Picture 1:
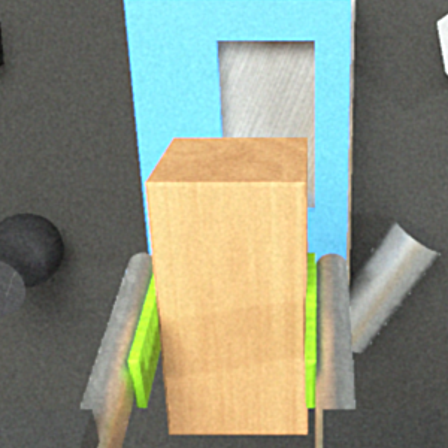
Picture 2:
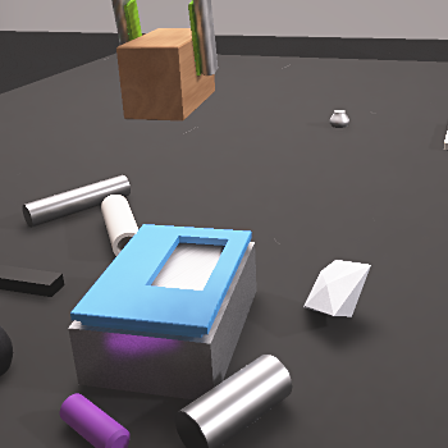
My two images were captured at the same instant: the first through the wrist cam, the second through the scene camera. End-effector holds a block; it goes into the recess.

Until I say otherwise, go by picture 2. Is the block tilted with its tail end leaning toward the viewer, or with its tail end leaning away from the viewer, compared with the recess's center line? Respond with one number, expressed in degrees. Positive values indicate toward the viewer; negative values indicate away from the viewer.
-0.3

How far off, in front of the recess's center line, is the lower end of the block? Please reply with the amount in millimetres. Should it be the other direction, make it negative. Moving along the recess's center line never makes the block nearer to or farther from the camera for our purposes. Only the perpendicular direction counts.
4.7

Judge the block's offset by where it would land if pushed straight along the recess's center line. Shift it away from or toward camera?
Away

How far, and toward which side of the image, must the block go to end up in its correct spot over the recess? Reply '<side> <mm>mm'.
right 1.6mm

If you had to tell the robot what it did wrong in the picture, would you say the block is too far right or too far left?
I'd say it's too far left.
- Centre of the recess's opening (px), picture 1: (267, 130)
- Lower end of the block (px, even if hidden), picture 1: (245, 253)
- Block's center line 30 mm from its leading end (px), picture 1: (232, 318)
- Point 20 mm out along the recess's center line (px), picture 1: (263, 148)
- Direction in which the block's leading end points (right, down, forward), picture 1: [0.00, -0.43, 0.90]
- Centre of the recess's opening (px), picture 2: (189, 260)
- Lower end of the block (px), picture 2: (172, 104)
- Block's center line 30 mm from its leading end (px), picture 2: (167, 37)
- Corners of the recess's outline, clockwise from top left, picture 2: (178, 235), (229, 239), (202, 290), (144, 285)
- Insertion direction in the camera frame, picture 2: [0.05, 0.92, 0.39]
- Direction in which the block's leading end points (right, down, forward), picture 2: [0.04, 0.92, 0.39]
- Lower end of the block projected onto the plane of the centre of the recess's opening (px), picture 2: (186, 265)
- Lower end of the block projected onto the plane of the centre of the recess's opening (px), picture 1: (268, 146)
